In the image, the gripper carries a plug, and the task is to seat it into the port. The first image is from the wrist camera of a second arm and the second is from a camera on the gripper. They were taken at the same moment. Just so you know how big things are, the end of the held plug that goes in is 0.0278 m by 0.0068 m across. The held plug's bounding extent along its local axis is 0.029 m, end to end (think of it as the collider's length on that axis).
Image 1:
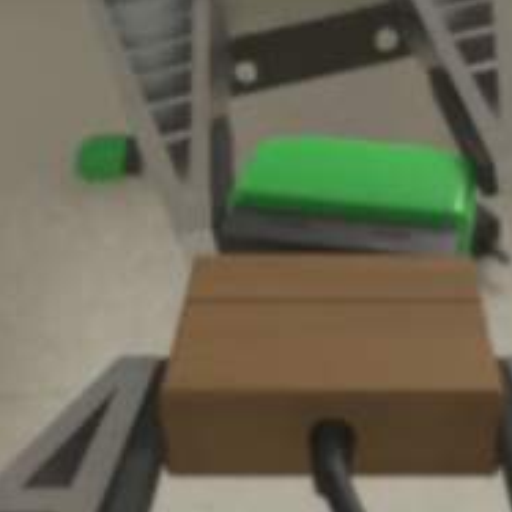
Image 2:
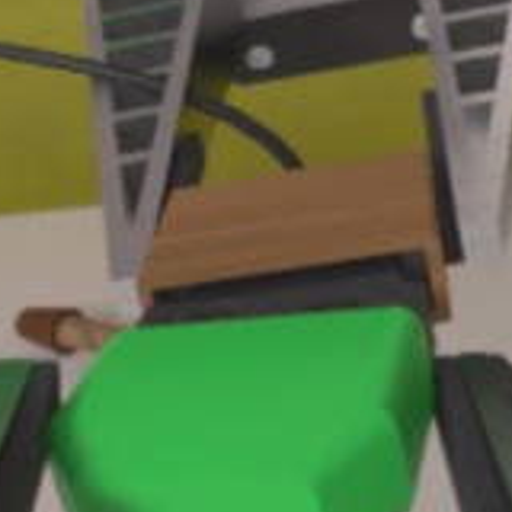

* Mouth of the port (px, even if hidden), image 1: (333, 293)
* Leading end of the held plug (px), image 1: (333, 271)
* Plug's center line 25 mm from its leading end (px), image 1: (366, 176)
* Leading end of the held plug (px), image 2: (289, 323)
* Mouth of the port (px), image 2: (292, 300)
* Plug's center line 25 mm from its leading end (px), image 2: (212, 485)
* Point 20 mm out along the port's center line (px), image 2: (277, 411)
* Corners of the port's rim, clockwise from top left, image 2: (149, 289), (425, 247), (437, 311), (165, 351)
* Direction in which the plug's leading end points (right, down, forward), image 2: [0.26, -0.30, 0.92]
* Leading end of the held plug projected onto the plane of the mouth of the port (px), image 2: (292, 300)
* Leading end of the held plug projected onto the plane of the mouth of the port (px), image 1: (333, 293)

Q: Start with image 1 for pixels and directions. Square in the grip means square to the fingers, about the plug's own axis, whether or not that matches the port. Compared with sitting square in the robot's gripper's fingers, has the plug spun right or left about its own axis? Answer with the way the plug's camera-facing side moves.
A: Right

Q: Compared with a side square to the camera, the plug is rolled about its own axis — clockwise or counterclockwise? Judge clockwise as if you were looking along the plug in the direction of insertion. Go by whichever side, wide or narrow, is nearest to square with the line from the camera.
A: Clockwise

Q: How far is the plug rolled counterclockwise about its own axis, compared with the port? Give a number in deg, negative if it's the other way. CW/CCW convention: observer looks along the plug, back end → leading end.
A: 1.3

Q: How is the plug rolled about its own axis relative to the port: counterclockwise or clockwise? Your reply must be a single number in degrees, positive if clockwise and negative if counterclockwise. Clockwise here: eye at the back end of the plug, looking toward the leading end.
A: -1.3

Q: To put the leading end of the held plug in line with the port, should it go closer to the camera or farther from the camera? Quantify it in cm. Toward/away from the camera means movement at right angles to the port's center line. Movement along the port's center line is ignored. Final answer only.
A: 0.00 cm

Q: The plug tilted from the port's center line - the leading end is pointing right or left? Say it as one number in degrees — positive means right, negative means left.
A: -10.1

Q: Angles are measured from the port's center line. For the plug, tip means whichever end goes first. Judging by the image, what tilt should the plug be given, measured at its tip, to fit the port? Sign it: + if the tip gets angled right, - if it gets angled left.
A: 10.1°
